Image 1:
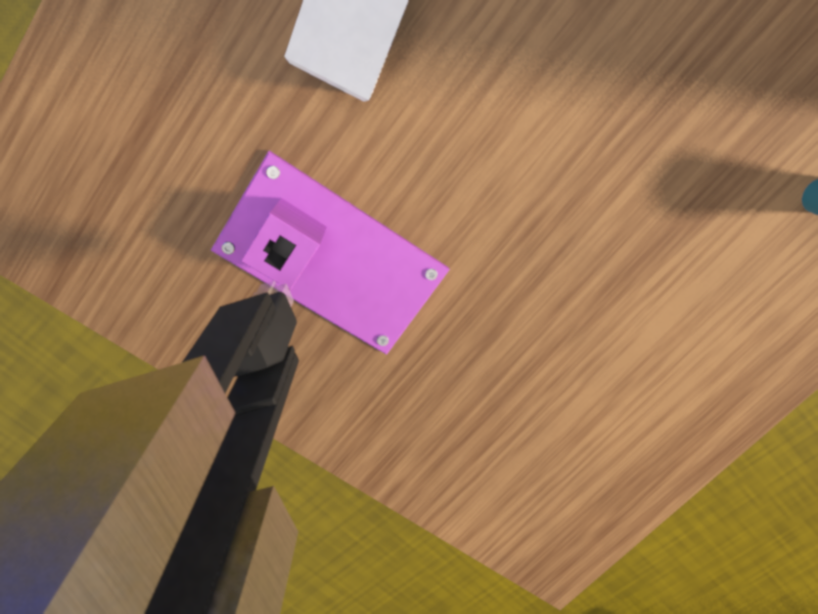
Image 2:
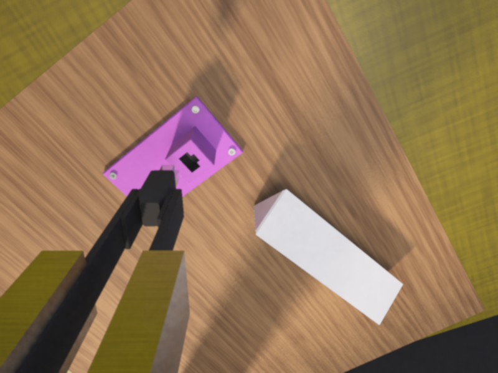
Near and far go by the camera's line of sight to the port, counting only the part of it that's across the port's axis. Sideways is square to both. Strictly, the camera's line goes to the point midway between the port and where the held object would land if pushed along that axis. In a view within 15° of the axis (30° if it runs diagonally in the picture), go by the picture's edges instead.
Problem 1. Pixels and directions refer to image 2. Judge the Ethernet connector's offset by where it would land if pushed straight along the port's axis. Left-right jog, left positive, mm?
-9 mm
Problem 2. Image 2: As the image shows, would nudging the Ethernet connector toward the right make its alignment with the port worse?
No
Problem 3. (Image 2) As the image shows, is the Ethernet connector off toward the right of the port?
No
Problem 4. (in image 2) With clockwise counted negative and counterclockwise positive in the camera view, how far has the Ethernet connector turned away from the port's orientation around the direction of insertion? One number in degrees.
-38°
